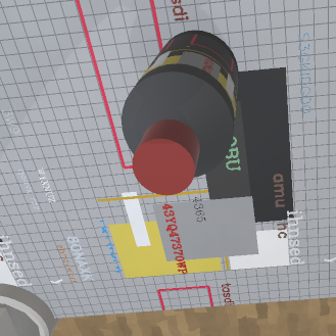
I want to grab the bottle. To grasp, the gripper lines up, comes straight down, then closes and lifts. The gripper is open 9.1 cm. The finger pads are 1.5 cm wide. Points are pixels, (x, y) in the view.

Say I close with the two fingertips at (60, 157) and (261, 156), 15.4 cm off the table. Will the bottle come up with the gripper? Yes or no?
Yes
